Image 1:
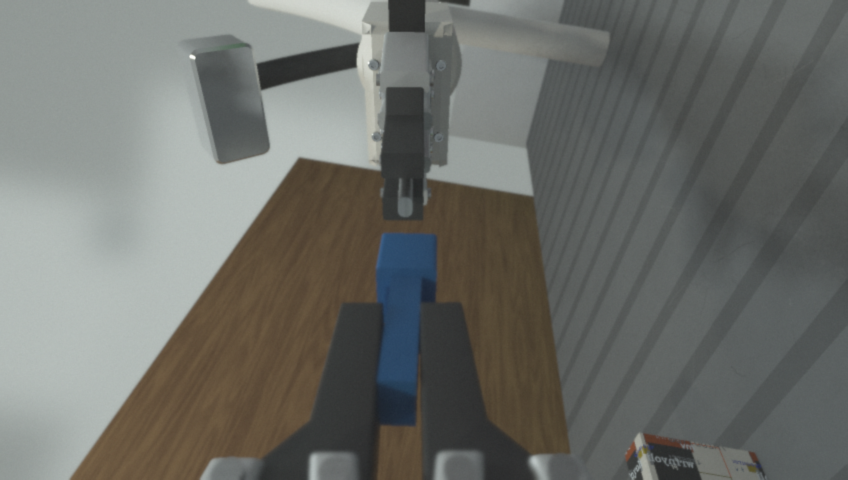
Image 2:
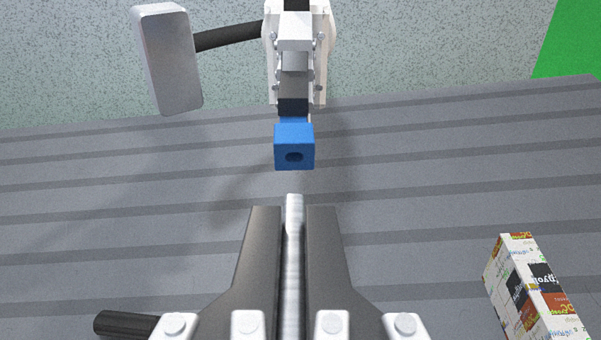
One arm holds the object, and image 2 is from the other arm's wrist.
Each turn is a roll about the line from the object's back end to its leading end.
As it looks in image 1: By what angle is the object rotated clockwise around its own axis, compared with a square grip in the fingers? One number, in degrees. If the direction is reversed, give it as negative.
0

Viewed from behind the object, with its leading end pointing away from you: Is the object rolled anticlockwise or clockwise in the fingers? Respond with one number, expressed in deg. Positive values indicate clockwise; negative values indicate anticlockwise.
0
